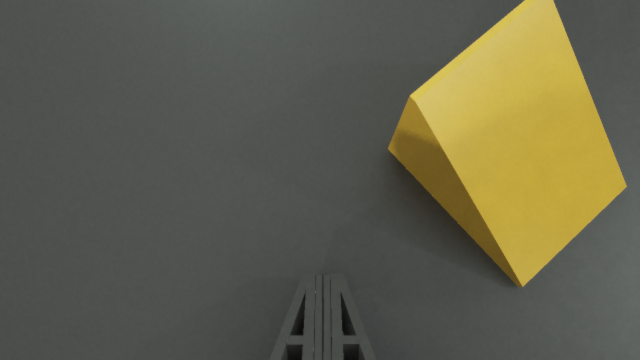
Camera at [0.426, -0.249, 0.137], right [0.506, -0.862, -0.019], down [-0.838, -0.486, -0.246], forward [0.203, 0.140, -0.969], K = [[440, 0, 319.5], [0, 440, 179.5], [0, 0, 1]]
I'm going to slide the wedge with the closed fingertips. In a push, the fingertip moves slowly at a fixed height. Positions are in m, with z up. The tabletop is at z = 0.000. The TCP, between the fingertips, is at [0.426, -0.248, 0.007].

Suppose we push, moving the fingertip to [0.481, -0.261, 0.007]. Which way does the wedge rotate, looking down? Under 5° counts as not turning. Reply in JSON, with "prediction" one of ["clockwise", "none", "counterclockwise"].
{"prediction": "clockwise"}

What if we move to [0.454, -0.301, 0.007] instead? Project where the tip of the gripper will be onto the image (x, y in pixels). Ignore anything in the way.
[534, 300]
